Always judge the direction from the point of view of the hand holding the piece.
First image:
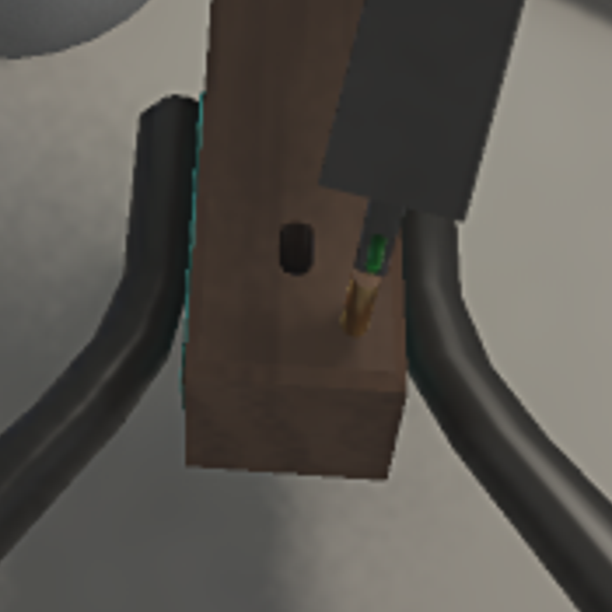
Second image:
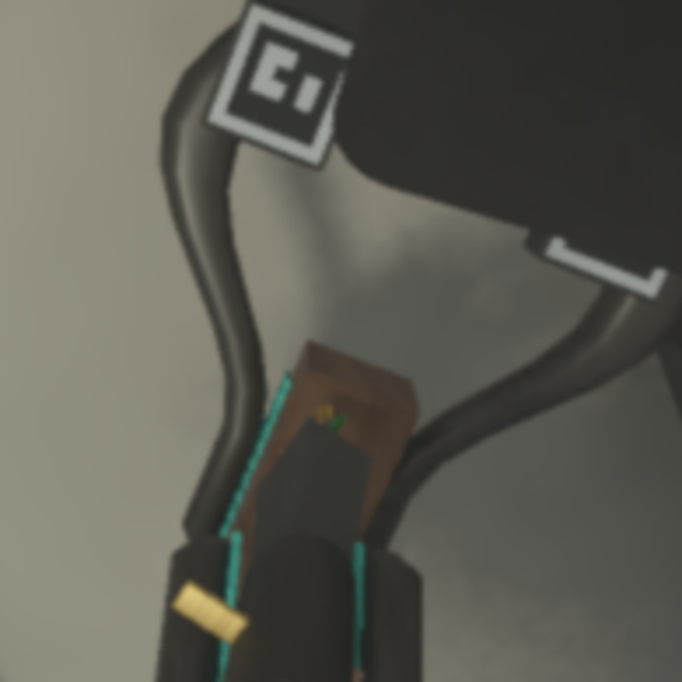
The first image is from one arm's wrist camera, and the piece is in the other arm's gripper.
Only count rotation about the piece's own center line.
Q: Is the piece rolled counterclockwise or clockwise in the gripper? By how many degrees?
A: clockwise, 29°
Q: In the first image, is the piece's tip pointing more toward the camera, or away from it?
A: away
